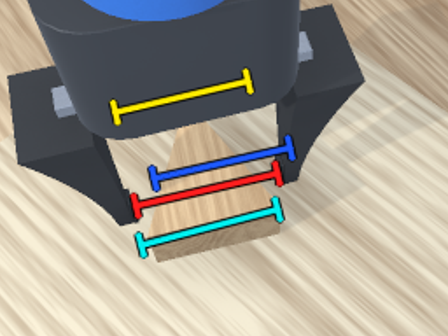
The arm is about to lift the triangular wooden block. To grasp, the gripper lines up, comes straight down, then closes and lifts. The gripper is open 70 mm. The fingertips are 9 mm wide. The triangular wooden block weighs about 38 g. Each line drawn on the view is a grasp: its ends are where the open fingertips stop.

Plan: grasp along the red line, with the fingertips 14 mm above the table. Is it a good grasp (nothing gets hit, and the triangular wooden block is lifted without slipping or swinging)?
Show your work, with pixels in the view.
Open fingertips: (135, 205) and (277, 173)
Way in: clear.
The fingers overlap it by 16 mm from their tips.
Width at the pads: 41 mm
Once gripped, the pads press on it about 25° from head-on.
Weight: about 38 g
Center of mass: (207, 192), 2 mm horizontally from the middle of where it's gripped
The pads can hold that.
Answer: Yes
